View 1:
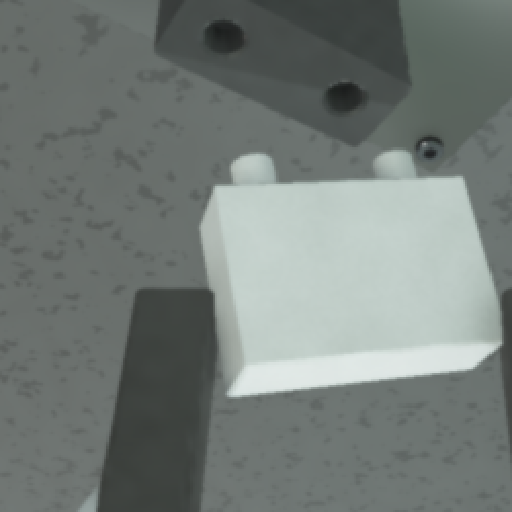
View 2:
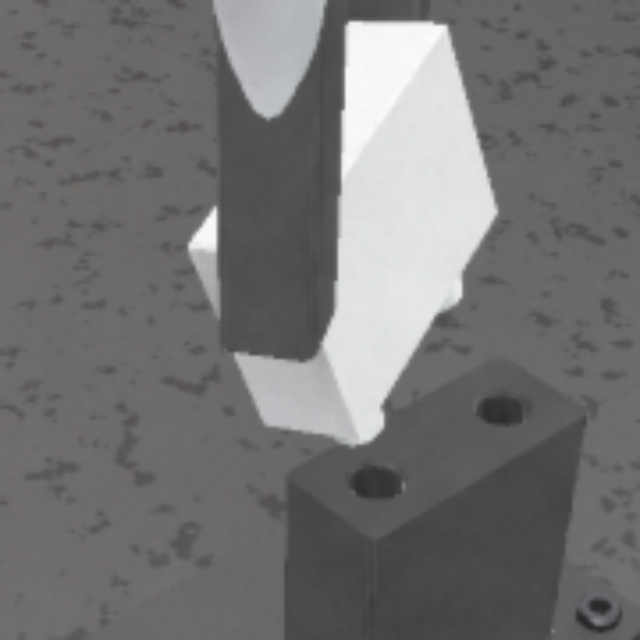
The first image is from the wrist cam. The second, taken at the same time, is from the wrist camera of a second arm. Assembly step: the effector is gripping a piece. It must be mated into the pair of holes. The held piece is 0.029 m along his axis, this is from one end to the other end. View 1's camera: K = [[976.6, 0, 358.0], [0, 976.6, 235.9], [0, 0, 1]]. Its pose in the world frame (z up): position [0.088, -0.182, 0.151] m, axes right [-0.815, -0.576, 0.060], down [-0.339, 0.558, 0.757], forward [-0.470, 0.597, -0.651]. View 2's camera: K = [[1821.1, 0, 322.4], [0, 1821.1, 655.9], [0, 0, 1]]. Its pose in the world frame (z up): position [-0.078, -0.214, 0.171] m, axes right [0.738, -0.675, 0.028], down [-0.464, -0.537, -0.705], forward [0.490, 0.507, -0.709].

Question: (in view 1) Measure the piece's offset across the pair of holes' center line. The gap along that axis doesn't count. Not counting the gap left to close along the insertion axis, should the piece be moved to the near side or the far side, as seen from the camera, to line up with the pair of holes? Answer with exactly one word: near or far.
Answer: near
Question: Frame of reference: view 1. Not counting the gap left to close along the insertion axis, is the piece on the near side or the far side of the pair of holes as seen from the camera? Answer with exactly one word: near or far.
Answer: far
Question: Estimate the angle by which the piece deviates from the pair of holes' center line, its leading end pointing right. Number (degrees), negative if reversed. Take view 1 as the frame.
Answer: -9
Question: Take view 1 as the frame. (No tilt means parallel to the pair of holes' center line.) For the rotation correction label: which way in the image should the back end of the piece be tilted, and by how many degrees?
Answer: Left, 9°
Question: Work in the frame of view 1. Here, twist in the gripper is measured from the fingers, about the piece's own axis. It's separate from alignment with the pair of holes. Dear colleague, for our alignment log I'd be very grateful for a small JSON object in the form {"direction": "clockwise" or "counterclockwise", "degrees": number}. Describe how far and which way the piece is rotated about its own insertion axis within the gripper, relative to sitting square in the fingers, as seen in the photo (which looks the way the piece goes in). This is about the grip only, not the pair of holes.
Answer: {"direction": "clockwise", "degrees": 18}
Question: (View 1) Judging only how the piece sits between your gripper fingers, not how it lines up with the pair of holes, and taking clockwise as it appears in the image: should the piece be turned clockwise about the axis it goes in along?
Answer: No
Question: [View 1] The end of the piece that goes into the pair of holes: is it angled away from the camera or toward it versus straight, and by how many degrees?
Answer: Toward the camera, 17°
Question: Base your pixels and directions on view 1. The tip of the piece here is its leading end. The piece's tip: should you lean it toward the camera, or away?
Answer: away
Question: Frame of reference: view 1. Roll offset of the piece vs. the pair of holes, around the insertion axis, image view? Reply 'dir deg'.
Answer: ccw 19
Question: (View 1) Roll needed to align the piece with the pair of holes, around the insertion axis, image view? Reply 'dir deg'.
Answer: cw 19
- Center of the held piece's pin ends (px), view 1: (322, 158)
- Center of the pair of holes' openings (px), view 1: (286, 70)
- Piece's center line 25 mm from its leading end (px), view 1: (362, 335)
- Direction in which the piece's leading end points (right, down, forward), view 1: [-0.21, -0.90, 0.39]
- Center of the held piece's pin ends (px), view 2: (400, 363)
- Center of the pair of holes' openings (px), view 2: (440, 442)
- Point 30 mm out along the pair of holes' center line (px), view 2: (463, 202)
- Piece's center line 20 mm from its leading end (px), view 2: (347, 210)
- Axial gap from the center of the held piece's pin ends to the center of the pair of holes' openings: 13 mm
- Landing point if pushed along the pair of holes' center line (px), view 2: (393, 461)
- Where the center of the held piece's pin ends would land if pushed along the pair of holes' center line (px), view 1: (319, 93)
